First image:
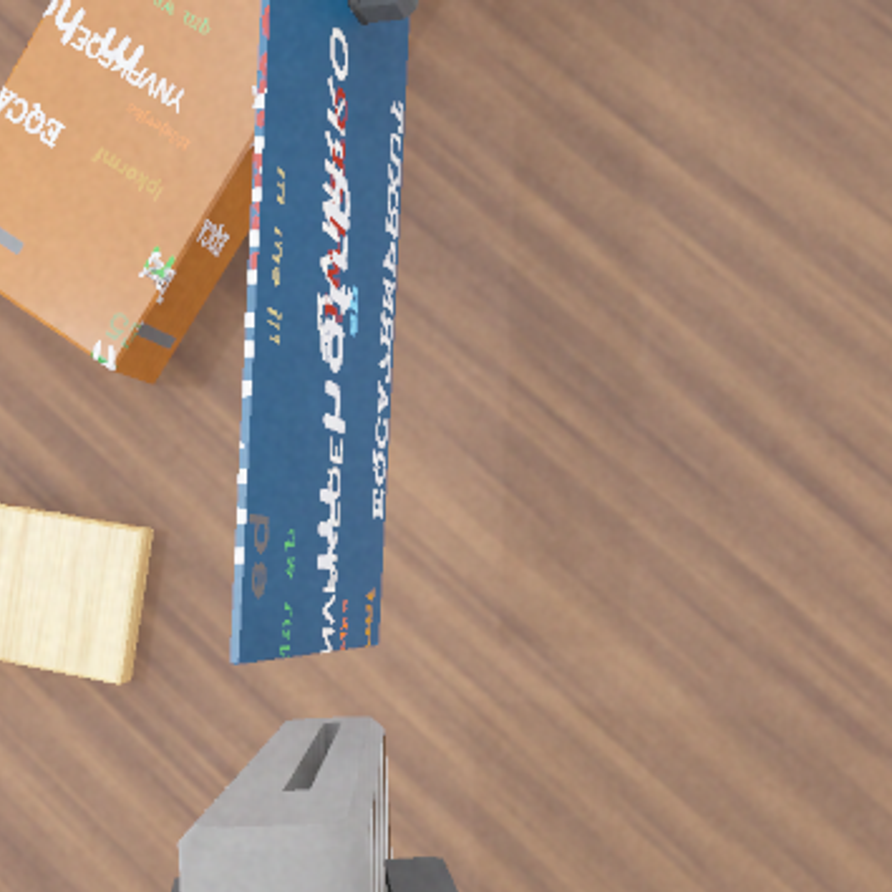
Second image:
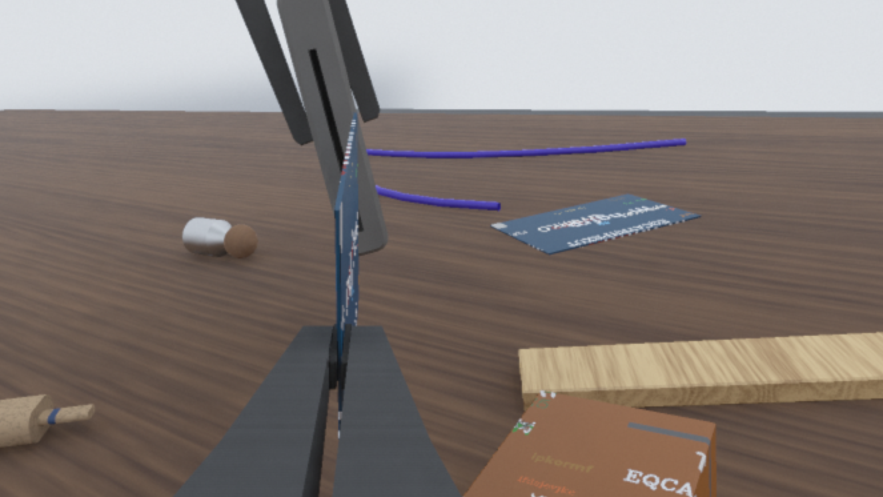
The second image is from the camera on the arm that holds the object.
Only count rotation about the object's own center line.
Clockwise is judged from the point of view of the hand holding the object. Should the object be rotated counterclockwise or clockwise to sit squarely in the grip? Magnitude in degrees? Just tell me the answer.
0 deg

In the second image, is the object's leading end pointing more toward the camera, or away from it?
away
